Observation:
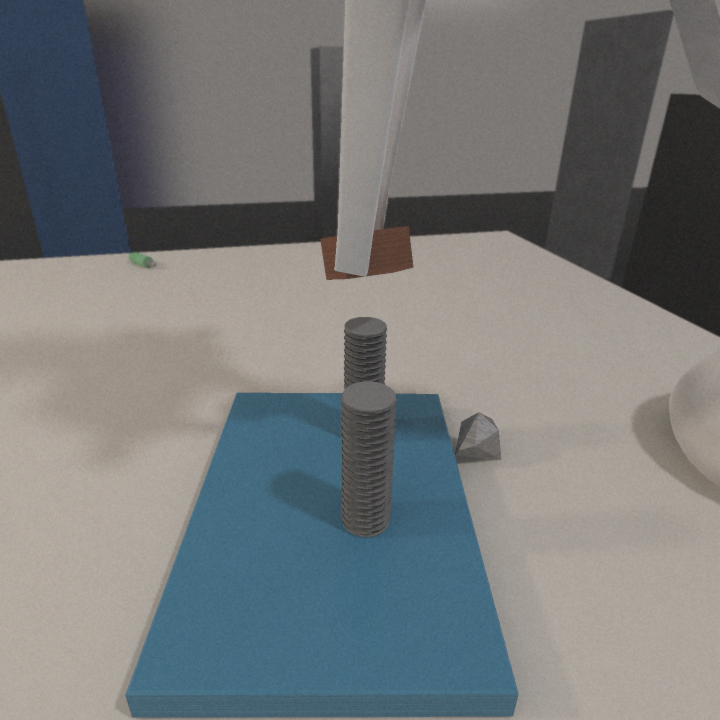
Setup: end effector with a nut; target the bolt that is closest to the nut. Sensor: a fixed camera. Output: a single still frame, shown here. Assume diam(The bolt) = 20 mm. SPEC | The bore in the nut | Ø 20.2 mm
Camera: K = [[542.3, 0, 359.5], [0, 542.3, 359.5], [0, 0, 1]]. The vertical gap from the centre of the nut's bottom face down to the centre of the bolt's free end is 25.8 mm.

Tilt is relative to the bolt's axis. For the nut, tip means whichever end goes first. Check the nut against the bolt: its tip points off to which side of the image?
Right

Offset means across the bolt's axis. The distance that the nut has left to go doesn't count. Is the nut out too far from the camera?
No

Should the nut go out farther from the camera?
Yes

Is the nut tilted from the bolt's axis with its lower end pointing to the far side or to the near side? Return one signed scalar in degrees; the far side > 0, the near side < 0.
-16

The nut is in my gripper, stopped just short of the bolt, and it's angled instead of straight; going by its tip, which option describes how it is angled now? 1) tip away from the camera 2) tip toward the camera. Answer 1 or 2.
2
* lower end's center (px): (369, 273)
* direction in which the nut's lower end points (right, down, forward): [0.14, 0.97, 0.20]
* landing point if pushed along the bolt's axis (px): (368, 329)
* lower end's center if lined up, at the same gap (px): (366, 269)
